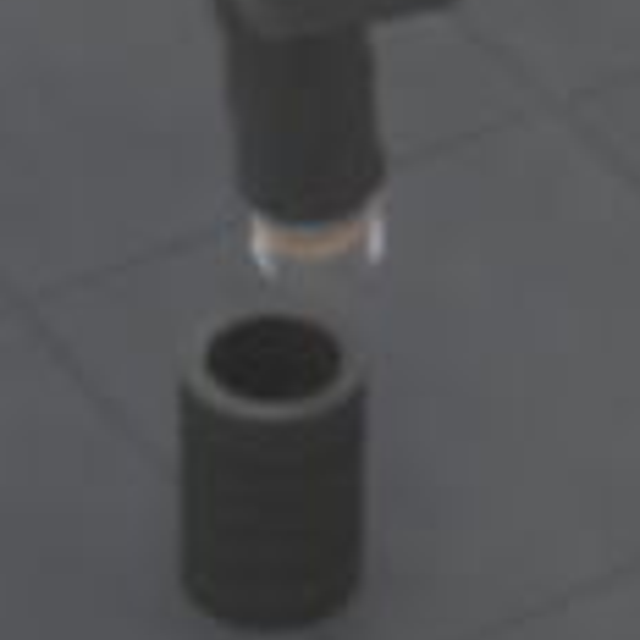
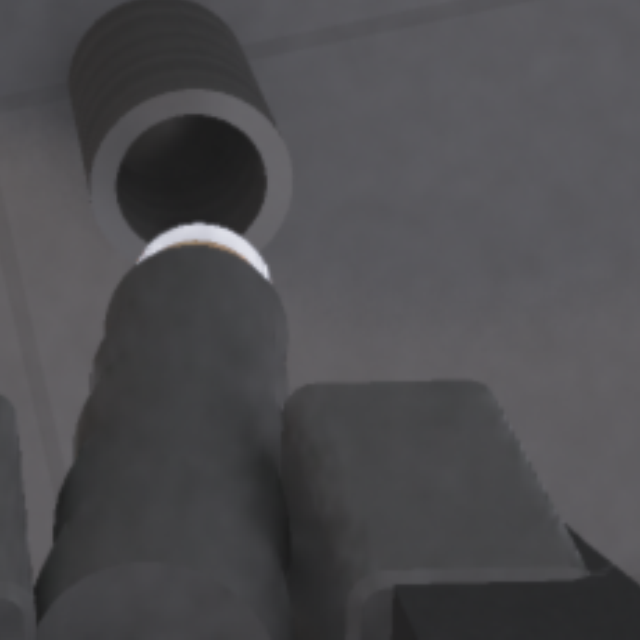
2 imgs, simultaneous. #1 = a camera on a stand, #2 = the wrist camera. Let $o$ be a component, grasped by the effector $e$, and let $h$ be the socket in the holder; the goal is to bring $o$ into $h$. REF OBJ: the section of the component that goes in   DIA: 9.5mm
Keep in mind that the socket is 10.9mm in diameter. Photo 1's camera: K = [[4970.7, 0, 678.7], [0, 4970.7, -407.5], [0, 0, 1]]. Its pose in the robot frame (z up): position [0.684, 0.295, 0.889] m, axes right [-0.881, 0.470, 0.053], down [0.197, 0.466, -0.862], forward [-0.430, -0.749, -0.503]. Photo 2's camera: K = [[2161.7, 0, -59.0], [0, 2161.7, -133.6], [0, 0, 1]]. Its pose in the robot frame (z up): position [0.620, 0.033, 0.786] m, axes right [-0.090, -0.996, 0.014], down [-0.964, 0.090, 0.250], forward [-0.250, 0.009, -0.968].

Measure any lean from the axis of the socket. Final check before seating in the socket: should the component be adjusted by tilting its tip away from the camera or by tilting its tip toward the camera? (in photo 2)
It should be adjusted by tilting its tip 11.7° toward the camera.
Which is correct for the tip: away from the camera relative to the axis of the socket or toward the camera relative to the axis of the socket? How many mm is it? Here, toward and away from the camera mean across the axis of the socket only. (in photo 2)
away, 4 mm
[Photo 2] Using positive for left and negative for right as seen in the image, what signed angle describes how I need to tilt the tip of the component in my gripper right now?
6.3°
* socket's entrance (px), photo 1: [274, 358]
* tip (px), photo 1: [324, 286]
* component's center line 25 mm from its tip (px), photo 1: [298, 70]
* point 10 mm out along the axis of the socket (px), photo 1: [275, 256]
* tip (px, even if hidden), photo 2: [203, 273]
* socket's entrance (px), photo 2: [191, 185]
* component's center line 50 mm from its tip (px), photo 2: [168, 567]
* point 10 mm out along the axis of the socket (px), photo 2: [210, 243]
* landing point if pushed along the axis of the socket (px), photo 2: [192, 238]
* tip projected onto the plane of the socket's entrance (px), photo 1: [323, 345]
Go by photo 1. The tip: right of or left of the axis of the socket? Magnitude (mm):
right, 4 mm
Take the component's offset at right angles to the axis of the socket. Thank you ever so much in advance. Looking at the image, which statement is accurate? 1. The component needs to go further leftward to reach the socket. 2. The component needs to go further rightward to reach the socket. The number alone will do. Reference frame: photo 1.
1
